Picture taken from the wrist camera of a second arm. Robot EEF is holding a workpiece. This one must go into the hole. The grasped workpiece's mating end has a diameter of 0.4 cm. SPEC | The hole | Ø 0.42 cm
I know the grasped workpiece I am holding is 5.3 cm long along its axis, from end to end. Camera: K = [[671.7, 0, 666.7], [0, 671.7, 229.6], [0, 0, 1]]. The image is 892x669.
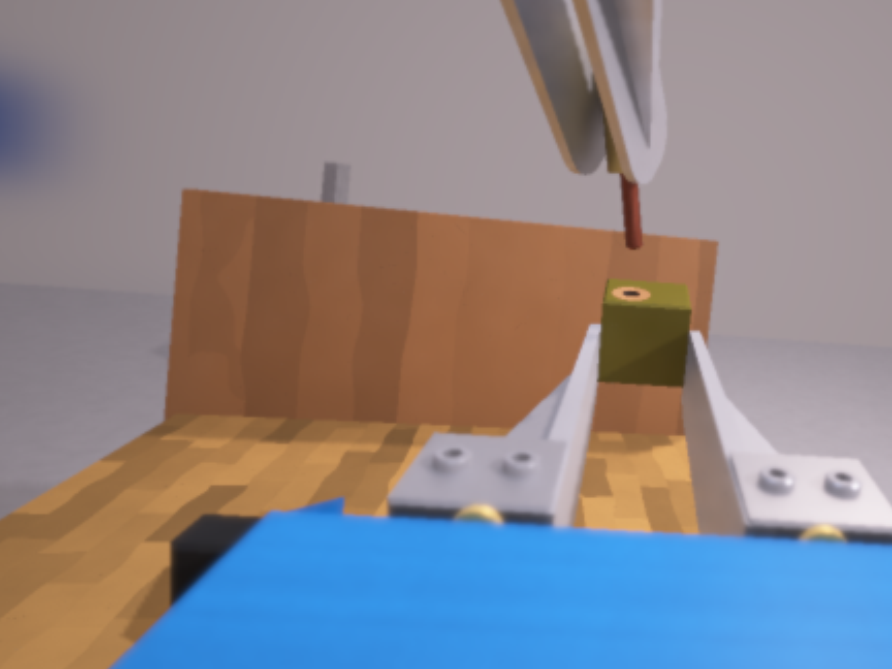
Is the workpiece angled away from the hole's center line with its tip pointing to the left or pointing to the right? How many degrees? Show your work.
Tip at (634, 248)
10 mm back along its center line: (631, 205)
If it were straight, that would be at (637, 206)
The difference has a component of 6.7 px to the left
At about 4.39 px/mm, that's 6.7 / 4.39 = 1.5 mm
Its tail end leans asin(1.5 / 10) = 9° that way, so its tip points to the right
Answer: 9° right
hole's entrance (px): (631, 293)
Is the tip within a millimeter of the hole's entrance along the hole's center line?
no
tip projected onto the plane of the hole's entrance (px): (630, 293)
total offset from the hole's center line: 0.1 mm
